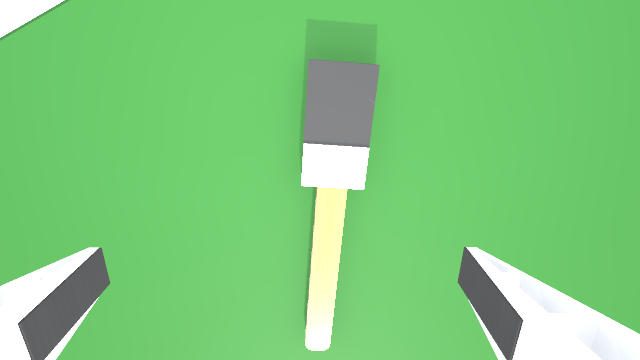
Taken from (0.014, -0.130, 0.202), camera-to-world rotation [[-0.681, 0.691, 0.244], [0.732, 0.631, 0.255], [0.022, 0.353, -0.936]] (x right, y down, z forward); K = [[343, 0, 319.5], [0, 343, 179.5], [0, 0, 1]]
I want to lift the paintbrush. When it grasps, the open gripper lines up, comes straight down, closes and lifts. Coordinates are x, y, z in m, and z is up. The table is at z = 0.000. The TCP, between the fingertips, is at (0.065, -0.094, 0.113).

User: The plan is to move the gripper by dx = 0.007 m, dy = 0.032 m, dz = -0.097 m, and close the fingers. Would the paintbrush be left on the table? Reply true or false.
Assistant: true

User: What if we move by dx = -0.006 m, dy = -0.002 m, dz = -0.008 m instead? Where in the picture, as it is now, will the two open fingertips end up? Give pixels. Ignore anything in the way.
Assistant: (124, 234) and (460, 234)

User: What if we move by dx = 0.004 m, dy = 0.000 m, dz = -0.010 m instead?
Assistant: (117, 254) and (439, 253)

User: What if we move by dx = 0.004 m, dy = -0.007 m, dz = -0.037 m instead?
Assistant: (136, 209) and (404, 209)

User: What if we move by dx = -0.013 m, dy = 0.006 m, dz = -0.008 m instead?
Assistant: (157, 235) and (490, 235)

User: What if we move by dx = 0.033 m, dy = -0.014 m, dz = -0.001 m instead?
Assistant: (14, 304) and (352, 302)

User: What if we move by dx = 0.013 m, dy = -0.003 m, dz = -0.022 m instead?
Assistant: (114, 247) and (404, 246)
